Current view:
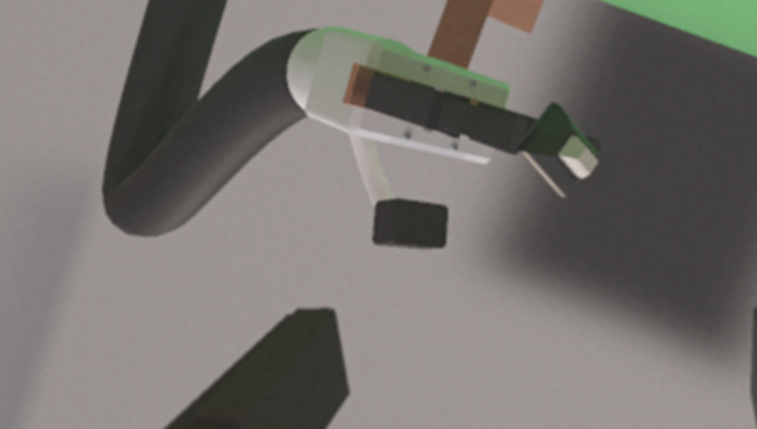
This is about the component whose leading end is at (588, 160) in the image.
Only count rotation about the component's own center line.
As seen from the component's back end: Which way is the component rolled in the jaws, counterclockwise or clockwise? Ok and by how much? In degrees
Counterclockwise, 26°
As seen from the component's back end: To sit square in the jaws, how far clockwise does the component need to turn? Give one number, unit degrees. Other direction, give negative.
26
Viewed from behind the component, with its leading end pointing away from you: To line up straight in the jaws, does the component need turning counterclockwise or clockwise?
Clockwise
